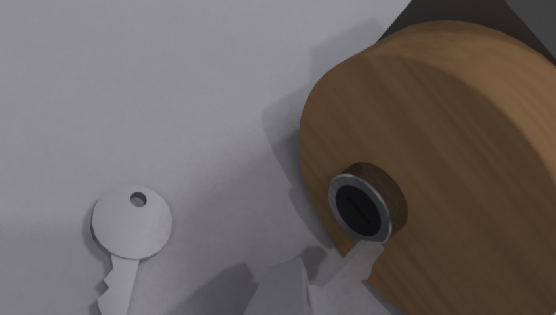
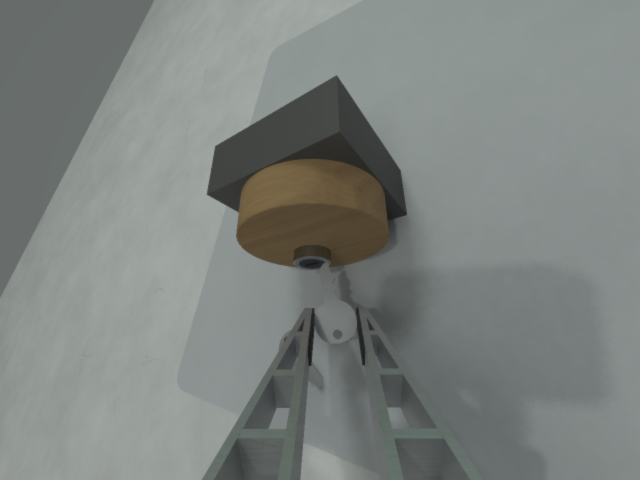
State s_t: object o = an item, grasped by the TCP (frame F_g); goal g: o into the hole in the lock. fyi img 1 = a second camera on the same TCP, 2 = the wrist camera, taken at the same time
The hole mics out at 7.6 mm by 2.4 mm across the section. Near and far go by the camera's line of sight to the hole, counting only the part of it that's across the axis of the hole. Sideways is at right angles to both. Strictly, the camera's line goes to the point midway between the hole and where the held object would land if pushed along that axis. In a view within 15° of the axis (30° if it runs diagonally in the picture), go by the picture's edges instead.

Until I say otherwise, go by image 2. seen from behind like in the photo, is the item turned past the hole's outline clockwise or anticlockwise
clockwise
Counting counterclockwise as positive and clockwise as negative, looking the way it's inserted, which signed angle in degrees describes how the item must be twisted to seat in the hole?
30°
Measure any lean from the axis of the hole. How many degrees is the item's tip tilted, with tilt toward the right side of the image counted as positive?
-8°
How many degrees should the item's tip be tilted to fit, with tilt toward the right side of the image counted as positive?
8°
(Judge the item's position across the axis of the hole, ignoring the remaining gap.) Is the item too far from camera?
No
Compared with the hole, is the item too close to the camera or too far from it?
Too close
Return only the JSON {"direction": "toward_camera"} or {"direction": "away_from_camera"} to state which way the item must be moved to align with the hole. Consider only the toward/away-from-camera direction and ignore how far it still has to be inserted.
{"direction": "away_from_camera"}
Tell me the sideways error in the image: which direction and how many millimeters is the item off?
Right, 6.6 mm
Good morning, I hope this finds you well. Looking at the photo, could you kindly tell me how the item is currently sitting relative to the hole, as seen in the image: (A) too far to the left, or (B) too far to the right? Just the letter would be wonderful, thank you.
B
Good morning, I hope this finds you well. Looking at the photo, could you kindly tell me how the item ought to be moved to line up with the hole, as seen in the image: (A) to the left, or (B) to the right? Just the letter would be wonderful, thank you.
A
